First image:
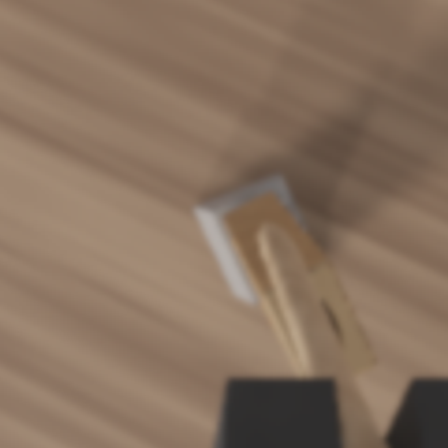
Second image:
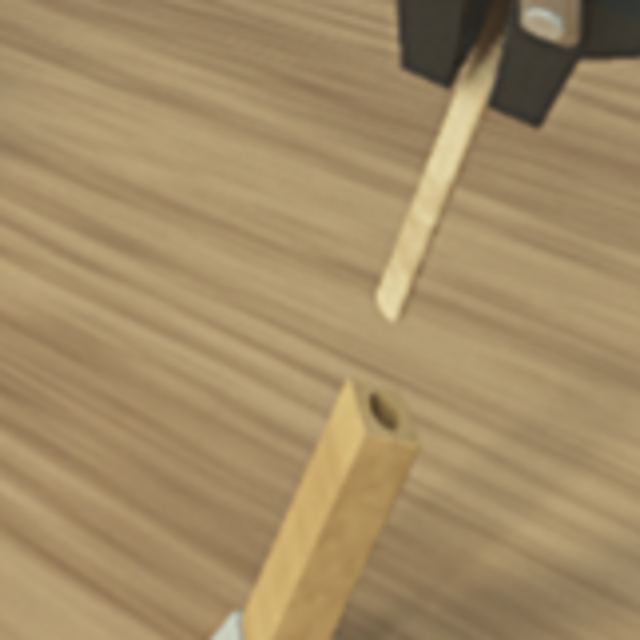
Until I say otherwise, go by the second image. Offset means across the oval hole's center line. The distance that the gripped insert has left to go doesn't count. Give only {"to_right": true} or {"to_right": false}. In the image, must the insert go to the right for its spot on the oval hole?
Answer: {"to_right": true}
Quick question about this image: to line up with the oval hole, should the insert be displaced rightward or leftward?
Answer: It should be displaced rightward.
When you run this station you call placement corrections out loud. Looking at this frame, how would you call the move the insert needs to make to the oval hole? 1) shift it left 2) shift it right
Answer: 2
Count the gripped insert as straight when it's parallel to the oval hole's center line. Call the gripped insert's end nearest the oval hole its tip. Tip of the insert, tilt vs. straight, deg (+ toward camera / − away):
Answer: -5.1°
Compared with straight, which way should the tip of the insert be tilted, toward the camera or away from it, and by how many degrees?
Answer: Toward the camera, 5.1°
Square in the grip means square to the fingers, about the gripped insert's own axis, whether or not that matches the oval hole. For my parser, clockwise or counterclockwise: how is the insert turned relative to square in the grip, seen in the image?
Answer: counterclockwise
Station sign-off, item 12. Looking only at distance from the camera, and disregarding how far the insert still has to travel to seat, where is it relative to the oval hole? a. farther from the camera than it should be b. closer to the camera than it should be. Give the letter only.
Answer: a
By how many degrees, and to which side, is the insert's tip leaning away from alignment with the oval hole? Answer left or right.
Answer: 1.7 degrees, right
